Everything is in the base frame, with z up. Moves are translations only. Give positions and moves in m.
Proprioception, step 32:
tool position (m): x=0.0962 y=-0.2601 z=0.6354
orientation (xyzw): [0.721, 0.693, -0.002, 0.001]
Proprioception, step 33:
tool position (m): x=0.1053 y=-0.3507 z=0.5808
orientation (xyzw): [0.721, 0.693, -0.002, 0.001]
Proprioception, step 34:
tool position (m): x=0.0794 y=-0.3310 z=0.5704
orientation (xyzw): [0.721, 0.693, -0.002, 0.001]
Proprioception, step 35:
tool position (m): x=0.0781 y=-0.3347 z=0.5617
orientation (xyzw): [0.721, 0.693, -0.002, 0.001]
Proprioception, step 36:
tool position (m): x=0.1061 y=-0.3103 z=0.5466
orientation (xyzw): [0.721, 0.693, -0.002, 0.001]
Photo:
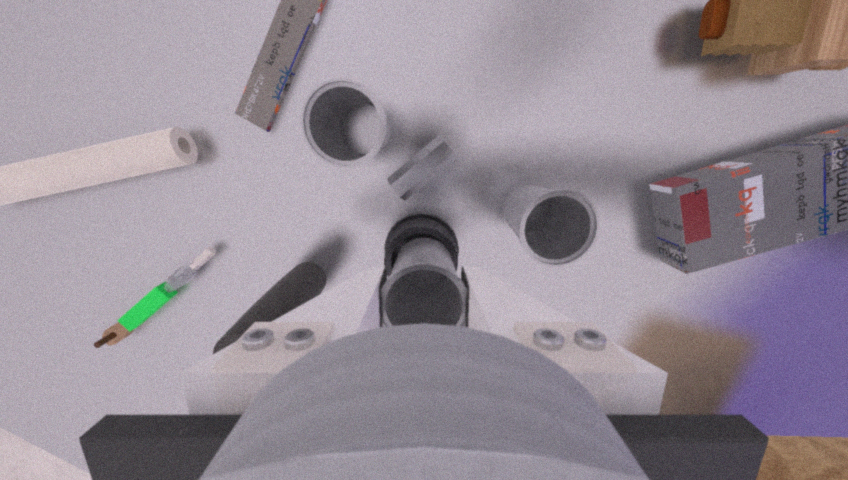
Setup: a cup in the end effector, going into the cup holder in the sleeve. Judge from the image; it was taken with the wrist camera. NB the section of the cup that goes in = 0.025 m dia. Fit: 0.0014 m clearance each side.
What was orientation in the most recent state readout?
[0.721, 0.693, -0.002, 0.001]
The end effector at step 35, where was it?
x=0.0781 y=-0.3347 z=0.5617
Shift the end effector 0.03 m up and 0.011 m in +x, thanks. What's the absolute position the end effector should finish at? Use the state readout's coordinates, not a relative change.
x=0.1171 y=-0.3103 z=0.5766
